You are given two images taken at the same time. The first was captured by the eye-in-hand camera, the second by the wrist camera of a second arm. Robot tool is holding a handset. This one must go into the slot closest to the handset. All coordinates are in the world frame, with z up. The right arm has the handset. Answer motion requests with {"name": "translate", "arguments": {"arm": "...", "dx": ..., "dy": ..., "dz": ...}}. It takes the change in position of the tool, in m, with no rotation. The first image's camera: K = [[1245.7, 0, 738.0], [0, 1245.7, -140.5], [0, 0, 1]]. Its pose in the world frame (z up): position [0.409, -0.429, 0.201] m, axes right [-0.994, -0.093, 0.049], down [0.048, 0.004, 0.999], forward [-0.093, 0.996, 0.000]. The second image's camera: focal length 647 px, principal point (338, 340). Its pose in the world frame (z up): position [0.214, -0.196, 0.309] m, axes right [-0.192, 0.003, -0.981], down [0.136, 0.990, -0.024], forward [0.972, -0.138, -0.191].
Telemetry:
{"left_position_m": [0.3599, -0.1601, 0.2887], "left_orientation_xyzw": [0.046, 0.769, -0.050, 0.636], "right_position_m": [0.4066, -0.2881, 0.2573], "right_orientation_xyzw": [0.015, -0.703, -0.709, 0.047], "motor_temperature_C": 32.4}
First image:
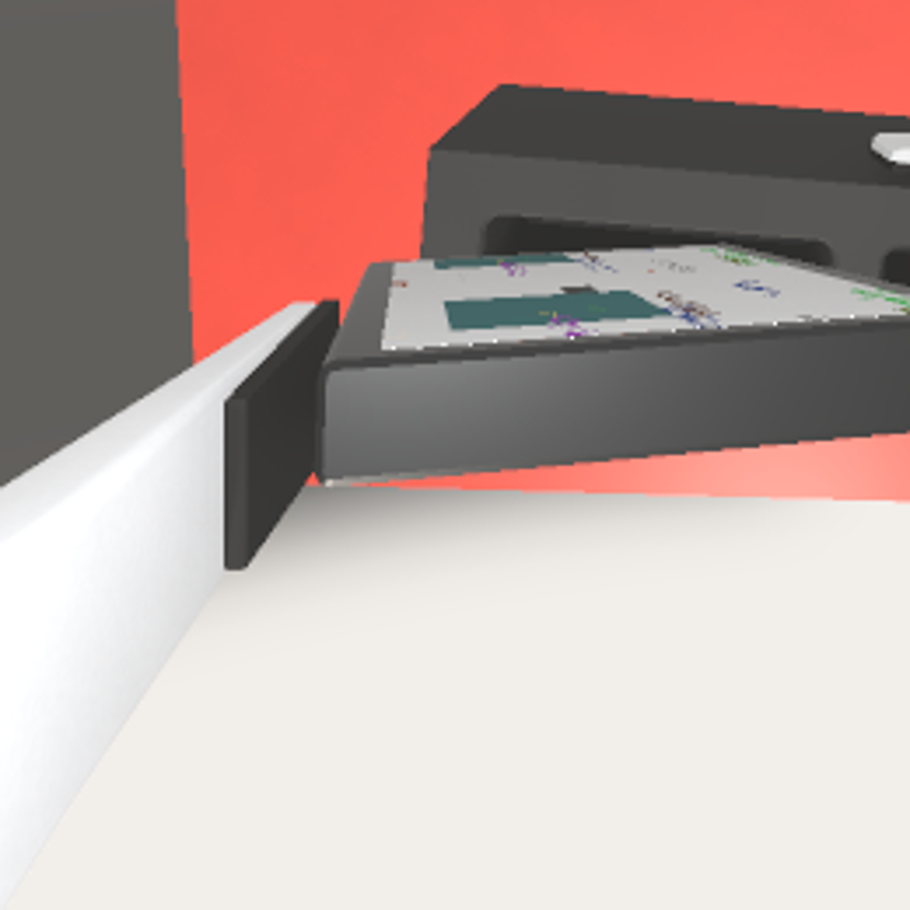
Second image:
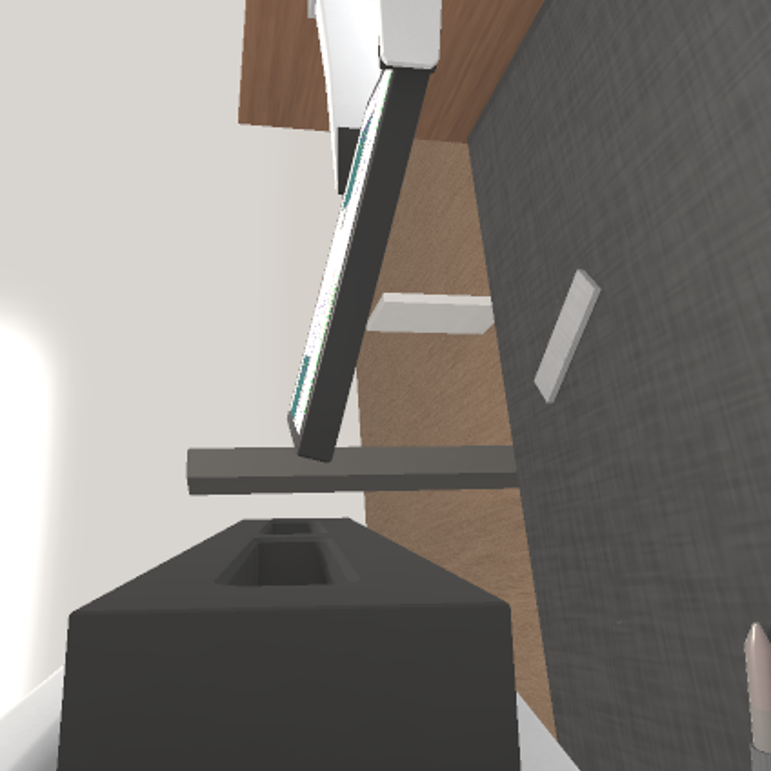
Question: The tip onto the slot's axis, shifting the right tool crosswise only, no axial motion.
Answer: {"name": "translate", "arguments": {"arm": "right", "dx": -0.0172, "dy": -0.0016, "dz": 0.0059}}
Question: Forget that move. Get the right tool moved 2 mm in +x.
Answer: {"name": "translate", "arguments": {"arm": "right", "dx": 0.0020, "dy": 0.0000, "dz": 0.0000}}
